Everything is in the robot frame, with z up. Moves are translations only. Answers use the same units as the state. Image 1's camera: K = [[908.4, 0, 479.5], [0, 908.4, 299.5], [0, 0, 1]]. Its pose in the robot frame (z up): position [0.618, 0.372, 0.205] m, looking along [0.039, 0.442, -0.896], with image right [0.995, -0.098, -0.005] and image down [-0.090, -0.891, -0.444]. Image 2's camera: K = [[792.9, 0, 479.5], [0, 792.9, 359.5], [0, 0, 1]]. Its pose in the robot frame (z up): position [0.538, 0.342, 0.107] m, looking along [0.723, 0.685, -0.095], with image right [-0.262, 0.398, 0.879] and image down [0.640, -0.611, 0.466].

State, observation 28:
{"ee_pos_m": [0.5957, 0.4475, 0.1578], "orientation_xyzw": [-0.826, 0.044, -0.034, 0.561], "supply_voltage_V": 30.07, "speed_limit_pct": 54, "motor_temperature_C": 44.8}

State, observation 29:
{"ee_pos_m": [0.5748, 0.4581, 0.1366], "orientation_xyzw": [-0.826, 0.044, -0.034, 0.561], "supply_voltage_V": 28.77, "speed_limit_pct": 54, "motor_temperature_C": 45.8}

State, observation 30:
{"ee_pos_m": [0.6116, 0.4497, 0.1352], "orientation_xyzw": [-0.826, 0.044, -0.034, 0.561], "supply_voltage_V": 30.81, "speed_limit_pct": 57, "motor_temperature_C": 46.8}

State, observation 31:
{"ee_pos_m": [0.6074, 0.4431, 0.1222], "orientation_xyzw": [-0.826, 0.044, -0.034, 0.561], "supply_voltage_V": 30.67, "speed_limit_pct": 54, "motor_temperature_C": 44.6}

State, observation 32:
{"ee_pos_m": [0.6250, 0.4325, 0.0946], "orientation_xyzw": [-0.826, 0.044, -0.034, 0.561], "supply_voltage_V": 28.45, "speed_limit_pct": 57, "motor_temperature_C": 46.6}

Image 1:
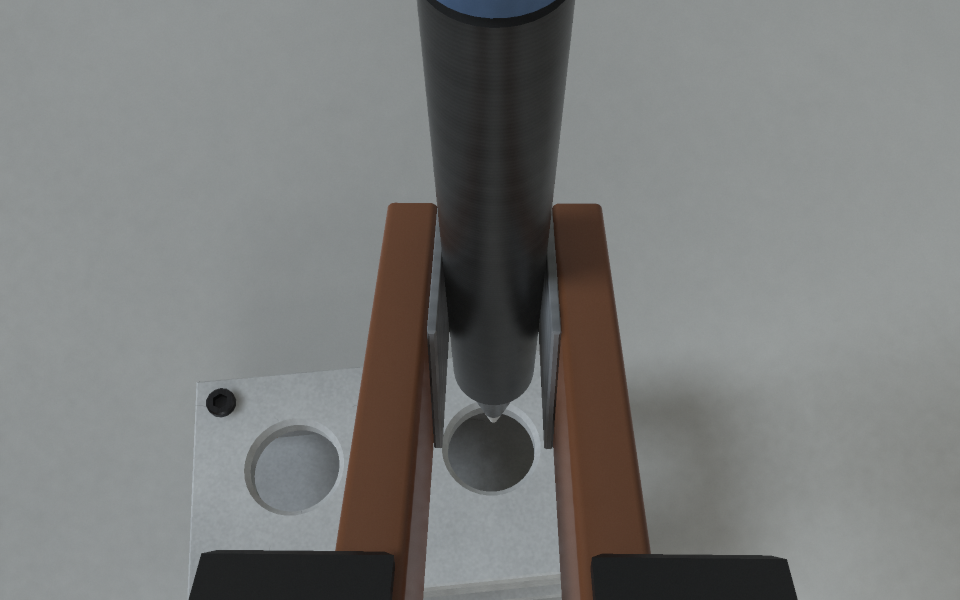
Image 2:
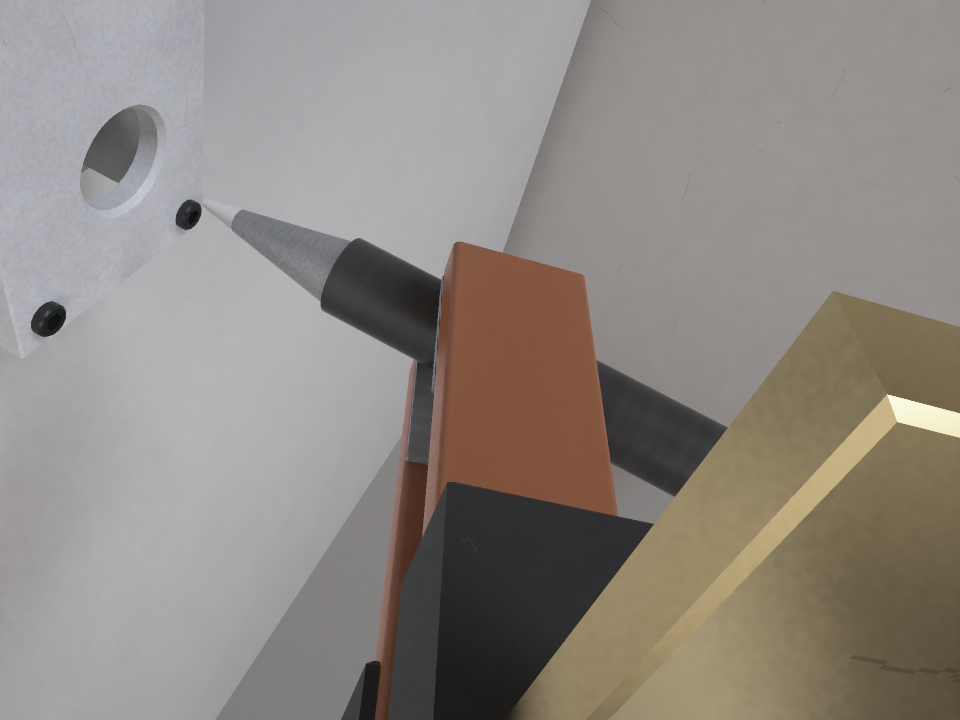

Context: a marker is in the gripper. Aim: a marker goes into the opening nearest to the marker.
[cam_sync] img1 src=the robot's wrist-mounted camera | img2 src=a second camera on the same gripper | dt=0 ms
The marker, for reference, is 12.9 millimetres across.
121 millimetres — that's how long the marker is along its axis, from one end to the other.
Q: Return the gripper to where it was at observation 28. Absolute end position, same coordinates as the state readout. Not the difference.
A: [0.5957, 0.4475, 0.1578]
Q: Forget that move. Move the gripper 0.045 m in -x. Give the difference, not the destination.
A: [-0.0450, 0.0000, 0.0000]
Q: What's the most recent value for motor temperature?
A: 46.6 C
